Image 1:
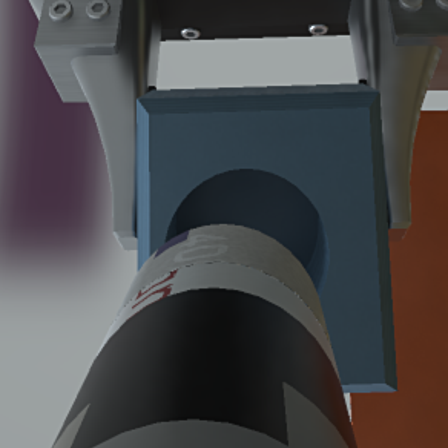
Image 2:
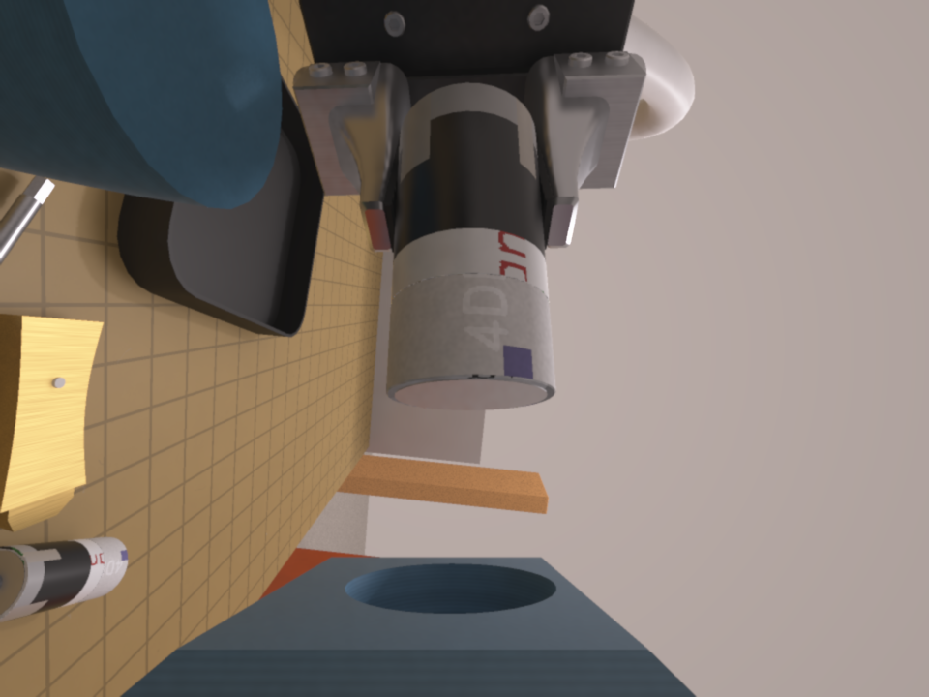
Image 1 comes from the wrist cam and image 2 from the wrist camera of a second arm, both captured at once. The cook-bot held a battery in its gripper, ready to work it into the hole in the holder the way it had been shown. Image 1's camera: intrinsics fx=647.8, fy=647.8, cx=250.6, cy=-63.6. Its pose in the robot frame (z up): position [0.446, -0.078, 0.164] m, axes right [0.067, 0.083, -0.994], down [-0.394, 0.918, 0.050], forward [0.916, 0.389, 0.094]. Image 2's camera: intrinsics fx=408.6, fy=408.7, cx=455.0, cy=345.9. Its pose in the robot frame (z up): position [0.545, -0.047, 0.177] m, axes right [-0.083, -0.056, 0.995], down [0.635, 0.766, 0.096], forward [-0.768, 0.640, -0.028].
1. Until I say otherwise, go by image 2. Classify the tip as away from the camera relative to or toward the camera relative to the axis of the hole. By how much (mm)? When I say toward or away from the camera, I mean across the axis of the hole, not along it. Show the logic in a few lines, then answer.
Image 2: tip at [470, 397], hole at [451, 582]
Image 1: tip at [222, 331], hole at [246, 254]
Let g be the gap along the axis, d the offset away from image 2's camera, and s the offset to the right in image 2
s ≈ 2.9 mm
In image 2 it looks 24.9 mm out along the axis: 0.98 g + 0.2 d = 24.9
In image 1 it looks 8.8 mm out along the axis: 0.3 g + 0.95 d + 0.04 s = 8.8
Solving: g = 25.2 mm, d = 1.2 mm
Final answer: 1.2 mm away
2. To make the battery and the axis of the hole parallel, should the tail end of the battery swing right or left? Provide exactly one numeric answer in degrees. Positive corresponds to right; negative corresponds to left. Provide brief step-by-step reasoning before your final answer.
Tip at [470, 397]
50 mm back along its center line: [467, 143]
If it were straight, that would be at [467, 143]
The difference has a component of 0.0 px left
At about 5.15 px/mm, that's 0.0 / 5.15 = 0.0 mm
Its tail end leans asin(0.0 / 50) = 0° that way
Final answer: 0
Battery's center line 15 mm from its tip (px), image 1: [215, 396]
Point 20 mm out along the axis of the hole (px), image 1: [245, 304]
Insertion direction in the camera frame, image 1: [0.00, 0.15, 0.99]
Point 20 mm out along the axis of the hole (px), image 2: [451, 430]
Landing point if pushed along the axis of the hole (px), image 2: [472, 580]
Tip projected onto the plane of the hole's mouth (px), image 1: [229, 262]
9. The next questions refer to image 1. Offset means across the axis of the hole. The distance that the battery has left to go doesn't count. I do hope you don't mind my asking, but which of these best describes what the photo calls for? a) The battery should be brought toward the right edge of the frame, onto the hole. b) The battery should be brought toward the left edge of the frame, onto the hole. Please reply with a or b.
a
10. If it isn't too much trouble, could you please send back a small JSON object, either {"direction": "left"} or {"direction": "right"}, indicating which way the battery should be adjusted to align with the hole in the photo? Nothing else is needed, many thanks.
{"direction": "right"}
